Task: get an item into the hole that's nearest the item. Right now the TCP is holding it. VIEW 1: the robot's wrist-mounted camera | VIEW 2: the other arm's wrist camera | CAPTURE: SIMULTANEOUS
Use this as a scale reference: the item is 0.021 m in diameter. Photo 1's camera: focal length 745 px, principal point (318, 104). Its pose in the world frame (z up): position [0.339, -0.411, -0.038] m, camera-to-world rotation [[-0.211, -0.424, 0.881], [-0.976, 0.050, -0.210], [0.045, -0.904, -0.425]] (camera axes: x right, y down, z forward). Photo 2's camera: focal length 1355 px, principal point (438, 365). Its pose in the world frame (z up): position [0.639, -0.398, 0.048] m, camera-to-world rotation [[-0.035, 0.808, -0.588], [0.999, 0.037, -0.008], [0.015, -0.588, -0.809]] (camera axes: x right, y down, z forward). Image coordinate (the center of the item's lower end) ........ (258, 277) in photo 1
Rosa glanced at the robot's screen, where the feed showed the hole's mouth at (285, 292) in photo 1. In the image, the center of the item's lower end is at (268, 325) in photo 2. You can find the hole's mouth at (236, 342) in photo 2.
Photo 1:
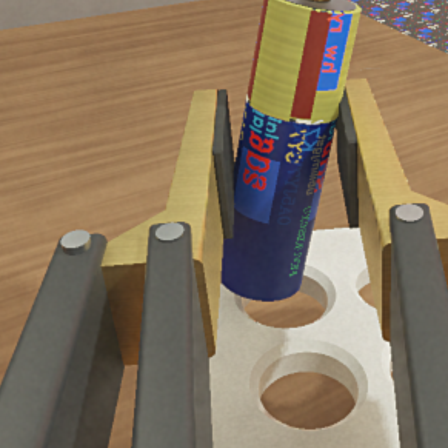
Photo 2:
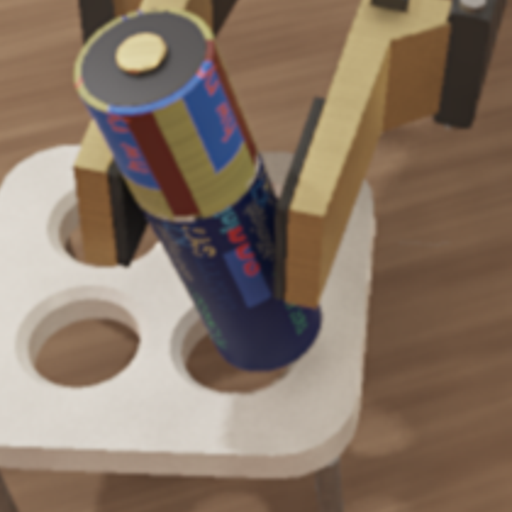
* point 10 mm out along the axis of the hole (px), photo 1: (286, 260)
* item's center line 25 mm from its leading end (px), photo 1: (276, 185)
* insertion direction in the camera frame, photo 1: [-0.05, 0.90, 0.42]
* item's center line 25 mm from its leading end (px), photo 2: (231, 245)
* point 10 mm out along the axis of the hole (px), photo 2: (230, 309)
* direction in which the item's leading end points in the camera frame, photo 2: [0.15, 0.53, 0.83]
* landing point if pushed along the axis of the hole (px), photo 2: (271, 343)
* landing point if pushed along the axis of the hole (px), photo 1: (258, 295)

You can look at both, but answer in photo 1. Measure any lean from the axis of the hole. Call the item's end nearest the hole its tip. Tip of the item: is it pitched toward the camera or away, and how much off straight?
Toward, 6°

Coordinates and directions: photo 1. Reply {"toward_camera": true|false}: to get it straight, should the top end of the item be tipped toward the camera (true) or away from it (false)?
{"toward_camera": true}

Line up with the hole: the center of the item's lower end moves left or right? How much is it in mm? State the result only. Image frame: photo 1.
7 mm right

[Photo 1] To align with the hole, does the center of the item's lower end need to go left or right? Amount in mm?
7 mm right

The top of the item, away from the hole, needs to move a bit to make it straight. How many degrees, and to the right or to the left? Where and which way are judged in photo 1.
9° to the left

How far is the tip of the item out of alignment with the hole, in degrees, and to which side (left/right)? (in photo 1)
9 degrees, left

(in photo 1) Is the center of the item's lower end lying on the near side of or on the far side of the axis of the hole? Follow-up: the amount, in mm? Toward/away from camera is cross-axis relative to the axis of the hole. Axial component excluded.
1 mm to the near side

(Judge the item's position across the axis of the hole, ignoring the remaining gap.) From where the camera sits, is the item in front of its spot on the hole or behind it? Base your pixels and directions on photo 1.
in front
